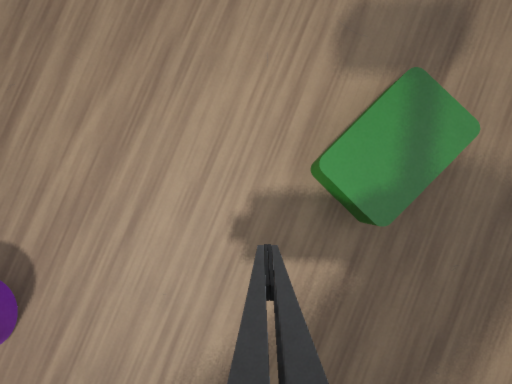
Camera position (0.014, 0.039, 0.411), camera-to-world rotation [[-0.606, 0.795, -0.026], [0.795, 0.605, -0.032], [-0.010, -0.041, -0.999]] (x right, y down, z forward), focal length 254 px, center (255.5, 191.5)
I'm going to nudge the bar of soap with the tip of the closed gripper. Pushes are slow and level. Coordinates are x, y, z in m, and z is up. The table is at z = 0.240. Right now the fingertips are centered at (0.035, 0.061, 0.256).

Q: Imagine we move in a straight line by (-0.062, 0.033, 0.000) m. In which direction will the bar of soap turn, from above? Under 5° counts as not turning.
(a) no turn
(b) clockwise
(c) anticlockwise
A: c

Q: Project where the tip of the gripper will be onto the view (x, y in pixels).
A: (372, 202)

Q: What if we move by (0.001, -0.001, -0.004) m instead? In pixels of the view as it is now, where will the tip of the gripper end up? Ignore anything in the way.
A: (263, 249)

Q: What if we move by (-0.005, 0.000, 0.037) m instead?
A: (277, 256)

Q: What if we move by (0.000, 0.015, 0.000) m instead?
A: (287, 266)

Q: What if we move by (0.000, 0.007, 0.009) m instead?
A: (278, 261)
